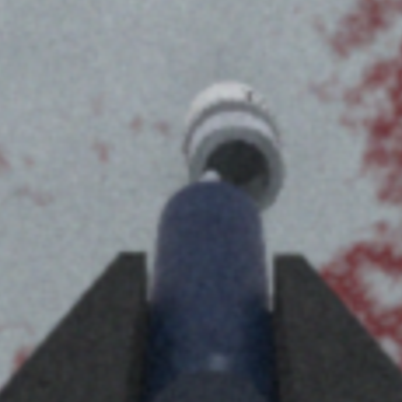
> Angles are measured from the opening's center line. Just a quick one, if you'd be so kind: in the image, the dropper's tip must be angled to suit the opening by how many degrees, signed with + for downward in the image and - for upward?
+10°
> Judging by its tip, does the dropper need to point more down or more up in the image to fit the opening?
down
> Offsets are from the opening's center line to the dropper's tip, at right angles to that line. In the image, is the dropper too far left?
Yes
